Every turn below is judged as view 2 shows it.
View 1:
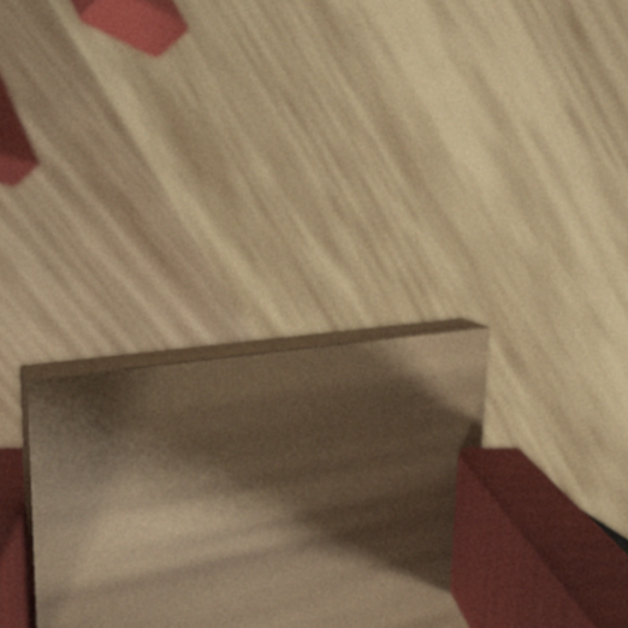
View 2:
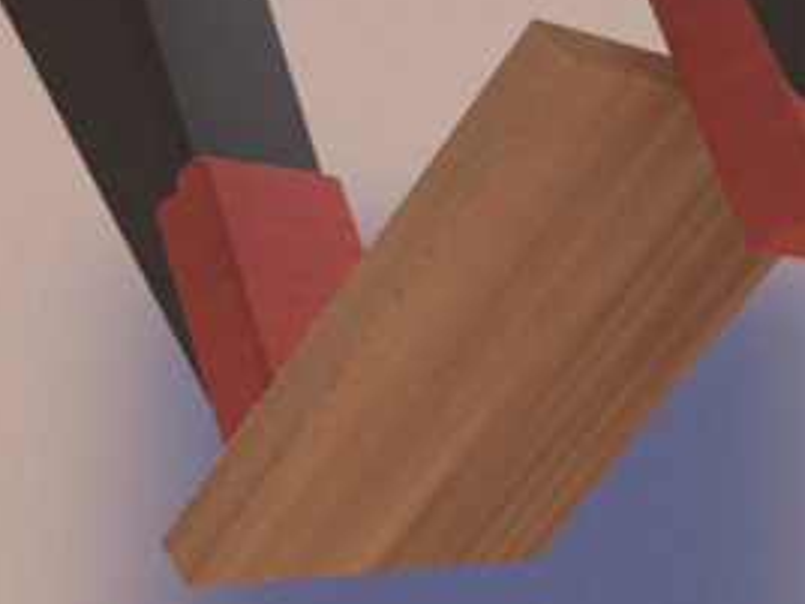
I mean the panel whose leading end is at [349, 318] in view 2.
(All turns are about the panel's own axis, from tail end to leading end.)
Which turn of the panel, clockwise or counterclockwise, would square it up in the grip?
Clockwise
